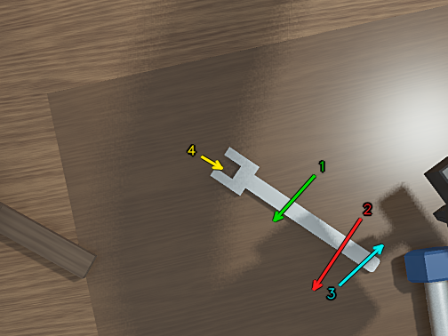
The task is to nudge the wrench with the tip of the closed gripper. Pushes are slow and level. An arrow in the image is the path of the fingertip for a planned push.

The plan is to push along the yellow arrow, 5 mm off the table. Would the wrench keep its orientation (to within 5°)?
Yes.
